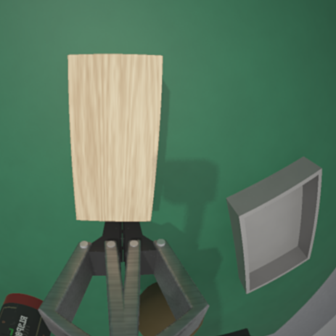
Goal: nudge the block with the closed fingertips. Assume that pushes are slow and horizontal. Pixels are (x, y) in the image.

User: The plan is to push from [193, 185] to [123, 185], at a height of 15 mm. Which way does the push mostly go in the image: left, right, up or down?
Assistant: left

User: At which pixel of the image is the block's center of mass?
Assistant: [114, 135]

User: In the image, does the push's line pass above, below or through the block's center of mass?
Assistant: Below it

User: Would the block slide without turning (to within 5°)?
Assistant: No
